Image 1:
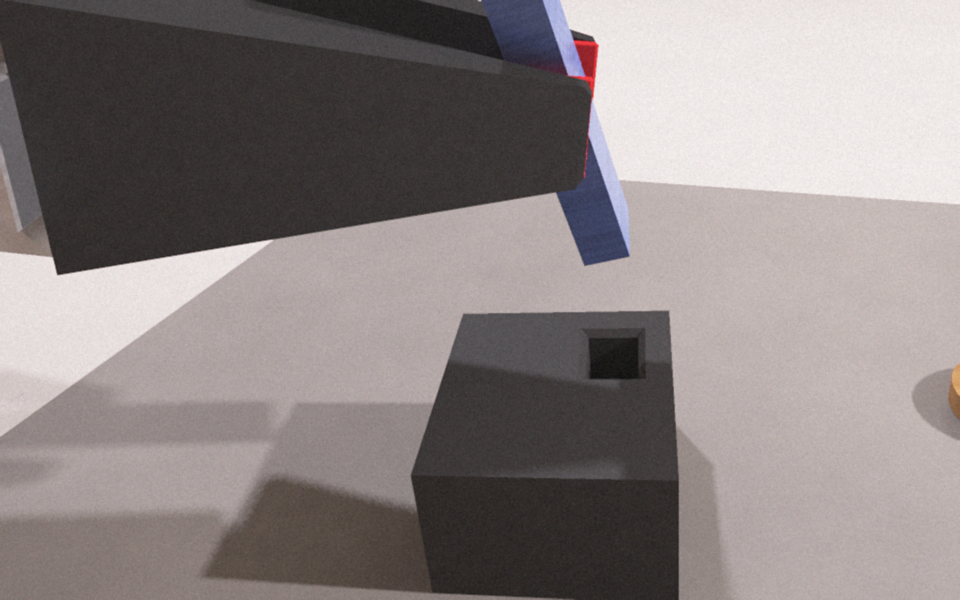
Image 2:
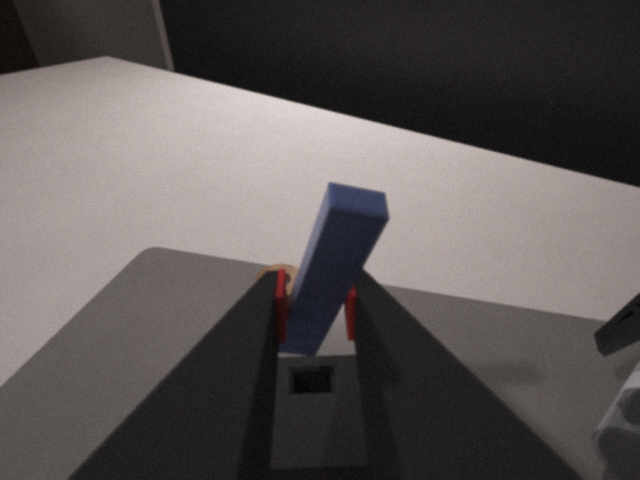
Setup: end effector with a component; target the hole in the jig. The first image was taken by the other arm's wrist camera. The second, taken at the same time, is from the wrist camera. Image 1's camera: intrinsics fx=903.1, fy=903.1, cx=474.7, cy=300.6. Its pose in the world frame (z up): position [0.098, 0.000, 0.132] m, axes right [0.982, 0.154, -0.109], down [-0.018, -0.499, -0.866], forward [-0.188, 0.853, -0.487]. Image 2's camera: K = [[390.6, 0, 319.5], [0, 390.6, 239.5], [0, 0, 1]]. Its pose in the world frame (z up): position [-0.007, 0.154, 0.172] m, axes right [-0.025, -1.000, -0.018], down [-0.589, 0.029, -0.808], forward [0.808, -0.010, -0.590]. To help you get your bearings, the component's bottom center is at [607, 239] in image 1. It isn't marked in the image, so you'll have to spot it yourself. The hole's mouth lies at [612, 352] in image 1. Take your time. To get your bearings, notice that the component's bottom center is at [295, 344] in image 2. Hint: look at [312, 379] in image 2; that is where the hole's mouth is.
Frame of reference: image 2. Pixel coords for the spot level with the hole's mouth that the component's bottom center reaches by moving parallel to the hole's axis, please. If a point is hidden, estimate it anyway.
[298, 380]
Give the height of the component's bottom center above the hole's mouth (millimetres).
23 mm
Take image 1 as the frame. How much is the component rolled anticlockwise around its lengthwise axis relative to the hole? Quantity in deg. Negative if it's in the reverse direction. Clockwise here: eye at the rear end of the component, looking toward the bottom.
0
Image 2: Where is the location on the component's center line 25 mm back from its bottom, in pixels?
[310, 310]
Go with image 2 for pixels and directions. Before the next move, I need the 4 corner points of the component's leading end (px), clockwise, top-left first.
[279, 333], [312, 337], [312, 355], [278, 351]
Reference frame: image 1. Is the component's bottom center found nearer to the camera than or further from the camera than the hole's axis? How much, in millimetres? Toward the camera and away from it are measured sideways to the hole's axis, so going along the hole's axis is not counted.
Further, 5 mm
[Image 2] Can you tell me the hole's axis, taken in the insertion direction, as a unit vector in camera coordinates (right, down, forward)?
[0.02, 0.81, 0.59]
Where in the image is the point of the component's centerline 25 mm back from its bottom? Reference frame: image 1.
[571, 139]
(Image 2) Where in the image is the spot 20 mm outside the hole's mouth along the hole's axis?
[310, 348]
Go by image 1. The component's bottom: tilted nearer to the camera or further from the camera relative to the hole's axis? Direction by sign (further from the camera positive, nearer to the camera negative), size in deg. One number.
14
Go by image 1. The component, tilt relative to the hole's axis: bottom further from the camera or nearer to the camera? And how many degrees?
Further, 14°
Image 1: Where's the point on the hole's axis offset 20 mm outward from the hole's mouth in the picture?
[608, 266]
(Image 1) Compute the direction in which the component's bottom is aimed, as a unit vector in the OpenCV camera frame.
[0.35, 0.69, 0.63]
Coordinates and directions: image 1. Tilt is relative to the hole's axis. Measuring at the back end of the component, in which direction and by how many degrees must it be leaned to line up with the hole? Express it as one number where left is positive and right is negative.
-13°
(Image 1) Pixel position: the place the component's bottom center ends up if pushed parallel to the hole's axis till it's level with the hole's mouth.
[611, 338]
